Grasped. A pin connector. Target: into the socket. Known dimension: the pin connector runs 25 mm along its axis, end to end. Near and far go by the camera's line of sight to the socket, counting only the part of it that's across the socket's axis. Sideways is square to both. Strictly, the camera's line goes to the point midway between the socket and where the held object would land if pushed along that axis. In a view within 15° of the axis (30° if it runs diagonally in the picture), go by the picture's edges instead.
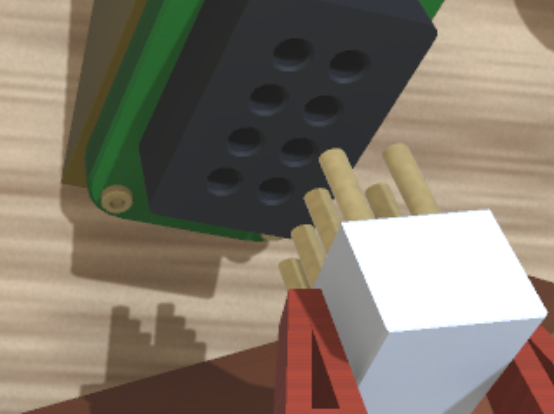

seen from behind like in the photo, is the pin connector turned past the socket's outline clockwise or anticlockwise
anticlockwise
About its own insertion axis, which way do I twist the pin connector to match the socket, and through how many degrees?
Clockwise, through 14 degrees.
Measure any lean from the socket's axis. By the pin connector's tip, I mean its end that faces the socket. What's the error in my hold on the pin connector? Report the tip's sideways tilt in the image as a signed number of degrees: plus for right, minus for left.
-2°
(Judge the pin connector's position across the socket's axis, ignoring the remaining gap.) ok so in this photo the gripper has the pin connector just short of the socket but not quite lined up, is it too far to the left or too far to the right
too far to the right
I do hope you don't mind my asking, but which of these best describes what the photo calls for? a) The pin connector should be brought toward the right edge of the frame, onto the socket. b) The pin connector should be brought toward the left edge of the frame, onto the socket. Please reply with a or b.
b
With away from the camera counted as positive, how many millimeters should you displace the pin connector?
-5.2 mm
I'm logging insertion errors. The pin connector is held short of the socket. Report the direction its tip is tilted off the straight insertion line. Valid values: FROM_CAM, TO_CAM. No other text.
TO_CAM
